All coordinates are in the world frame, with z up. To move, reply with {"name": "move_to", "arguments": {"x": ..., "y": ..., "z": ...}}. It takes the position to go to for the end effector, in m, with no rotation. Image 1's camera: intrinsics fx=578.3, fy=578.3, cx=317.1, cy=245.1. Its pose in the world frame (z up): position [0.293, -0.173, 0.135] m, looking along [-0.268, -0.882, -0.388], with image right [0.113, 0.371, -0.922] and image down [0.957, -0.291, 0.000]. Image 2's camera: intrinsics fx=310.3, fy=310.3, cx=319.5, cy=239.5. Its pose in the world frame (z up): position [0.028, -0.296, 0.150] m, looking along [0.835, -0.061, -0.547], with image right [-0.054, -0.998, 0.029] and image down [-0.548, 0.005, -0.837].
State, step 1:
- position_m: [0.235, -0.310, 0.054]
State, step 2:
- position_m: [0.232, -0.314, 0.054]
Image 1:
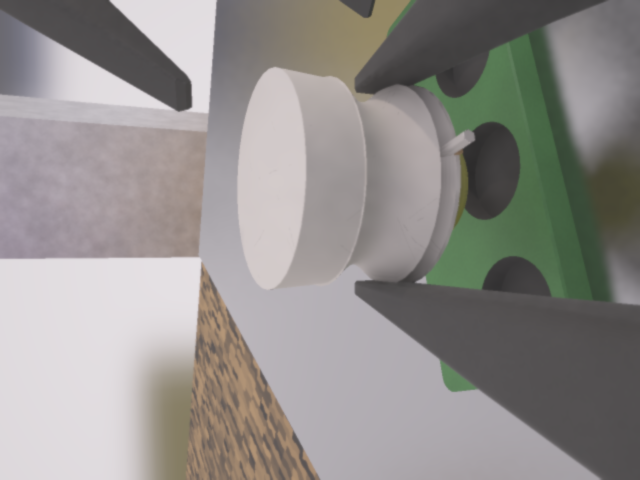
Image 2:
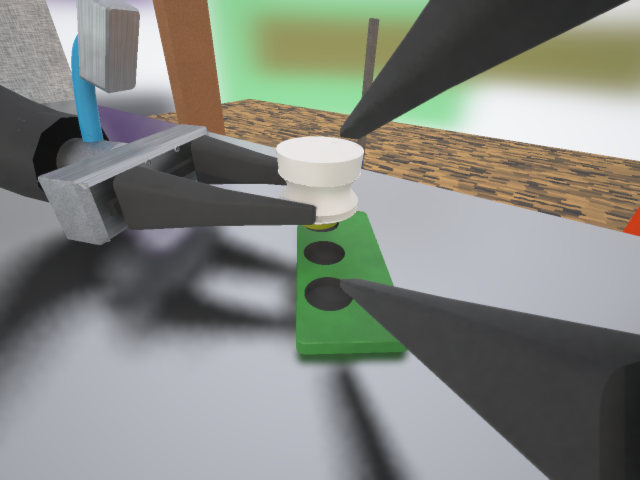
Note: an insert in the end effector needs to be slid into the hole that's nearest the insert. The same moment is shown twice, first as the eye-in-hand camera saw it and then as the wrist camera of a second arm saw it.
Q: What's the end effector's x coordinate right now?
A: 0.232
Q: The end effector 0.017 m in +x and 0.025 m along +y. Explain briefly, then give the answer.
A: Now at [0.232, -0.314, 0.054]
Move by [0.017, 0.025, 0.000]
x: 0.232 + 0.017 = 0.249
y: -0.314 + 0.025 = -0.289
z: 0.054 + 0.000 = 0.054
Answer: {"name": "move_to", "arguments": {"x": 0.249, "y": -0.289, "z": 0.054}}
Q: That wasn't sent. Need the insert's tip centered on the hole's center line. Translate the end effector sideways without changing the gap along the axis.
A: {"name": "move_to", "arguments": {"x": 0.223, "y": -0.319, "z": 0.054}}
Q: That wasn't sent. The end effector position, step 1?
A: [0.235, -0.310, 0.054]
